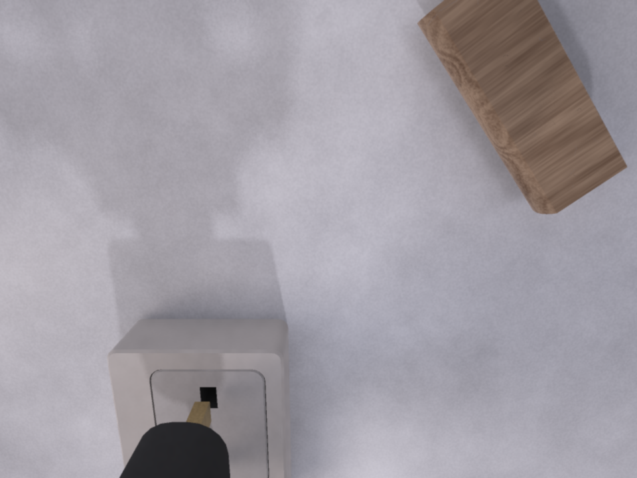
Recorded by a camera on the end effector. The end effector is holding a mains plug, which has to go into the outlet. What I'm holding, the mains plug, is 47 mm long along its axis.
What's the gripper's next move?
It's lined up and straight, so push it straight in.
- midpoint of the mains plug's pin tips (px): (206, 443)
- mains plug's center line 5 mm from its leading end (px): (201, 457)
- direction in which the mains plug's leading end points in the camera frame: [0.00, -0.27, 0.96]
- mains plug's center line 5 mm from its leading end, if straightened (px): (201, 457)
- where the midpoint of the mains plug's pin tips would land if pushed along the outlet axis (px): (211, 430)
